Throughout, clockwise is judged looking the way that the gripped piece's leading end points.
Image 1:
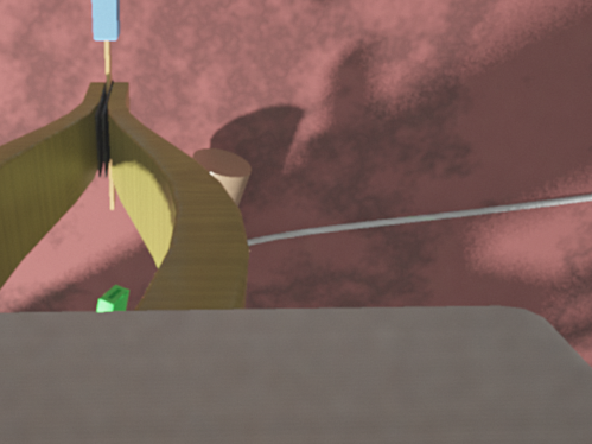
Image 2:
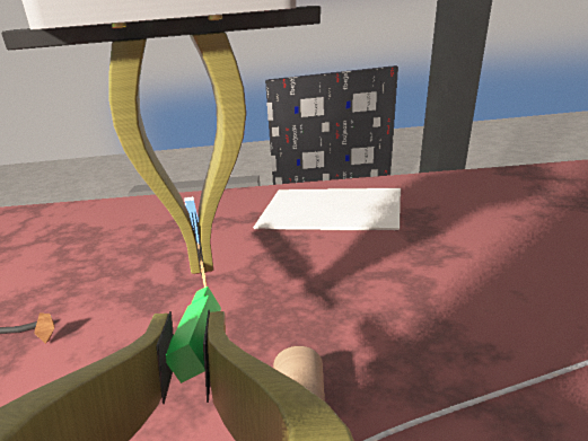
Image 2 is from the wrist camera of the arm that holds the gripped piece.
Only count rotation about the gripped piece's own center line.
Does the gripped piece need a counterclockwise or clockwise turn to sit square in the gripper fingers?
clockwise
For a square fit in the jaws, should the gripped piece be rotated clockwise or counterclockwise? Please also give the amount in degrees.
clockwise, 28 deg
